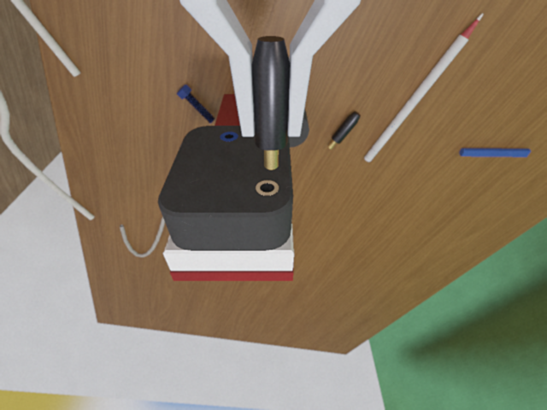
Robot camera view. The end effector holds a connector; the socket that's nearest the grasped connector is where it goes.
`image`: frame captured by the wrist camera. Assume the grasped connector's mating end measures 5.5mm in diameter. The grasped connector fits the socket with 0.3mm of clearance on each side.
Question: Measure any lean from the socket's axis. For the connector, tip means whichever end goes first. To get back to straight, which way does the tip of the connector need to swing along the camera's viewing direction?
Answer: Away from the camera
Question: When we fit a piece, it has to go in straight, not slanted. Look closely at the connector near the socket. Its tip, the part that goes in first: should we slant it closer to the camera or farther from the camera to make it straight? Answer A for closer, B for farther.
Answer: B
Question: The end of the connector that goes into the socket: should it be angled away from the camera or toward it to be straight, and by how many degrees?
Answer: Away from the camera, 2°
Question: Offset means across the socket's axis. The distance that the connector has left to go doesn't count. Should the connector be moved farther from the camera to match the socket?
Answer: No
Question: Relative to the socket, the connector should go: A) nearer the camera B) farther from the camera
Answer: A
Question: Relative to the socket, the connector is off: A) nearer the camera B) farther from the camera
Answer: B
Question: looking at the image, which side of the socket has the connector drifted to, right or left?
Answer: right
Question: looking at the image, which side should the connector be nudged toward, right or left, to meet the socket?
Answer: left
